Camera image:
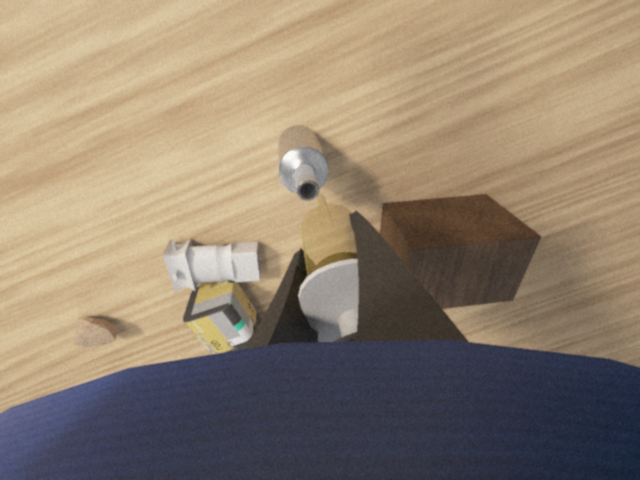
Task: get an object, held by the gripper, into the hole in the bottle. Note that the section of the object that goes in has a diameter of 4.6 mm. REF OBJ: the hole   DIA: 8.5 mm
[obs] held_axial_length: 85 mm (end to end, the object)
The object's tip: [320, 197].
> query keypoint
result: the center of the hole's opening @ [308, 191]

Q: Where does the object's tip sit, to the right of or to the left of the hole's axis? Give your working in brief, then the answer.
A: Leading end at [320, 197], hole at [308, 191]
Gap along the axis ≈ 7.5 mm
Pushed straight in, it lands at [318, 190]
Its miss has a component of 9.9 px to the right
Scale that way ≈ 2.04 px/mm
Offset = 9.9 / 2.04 = 4.9 mm
Answer: Right
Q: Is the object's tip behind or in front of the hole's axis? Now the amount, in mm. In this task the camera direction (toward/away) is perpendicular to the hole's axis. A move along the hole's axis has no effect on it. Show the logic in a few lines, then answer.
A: Leading end at [320, 197], hole at [308, 191]
Gap along the axis ≈ 7.5 mm
Pushed straight in, it lands at [318, 190]
Its miss has a component of 1.9 px away from the viewer
Scale that way ≈ 1.86 px/mm
Offset = 1.9 / 1.86 = 1.0 mm
Answer: Behind, 1.0 mm
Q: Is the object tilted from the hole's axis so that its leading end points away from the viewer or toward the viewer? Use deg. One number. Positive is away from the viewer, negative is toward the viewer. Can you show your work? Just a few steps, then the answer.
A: If it were straight, the object would be seen about 27° from end-on
It's seen about 32° from end-on
Its back end leans 32 - 27 = 5° away from the viewer, so its leading end points toward the viewer
Answer: -5
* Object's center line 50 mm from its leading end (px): [340, 271]
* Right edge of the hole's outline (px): [316, 189]
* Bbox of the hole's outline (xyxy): [299, 183, 316, 198]
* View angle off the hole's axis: 25 deg
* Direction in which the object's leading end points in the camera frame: [-0.14, -0.62, 0.77]
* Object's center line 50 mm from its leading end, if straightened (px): [338, 262]
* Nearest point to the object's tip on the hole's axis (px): [309, 197]
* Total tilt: 5 deg
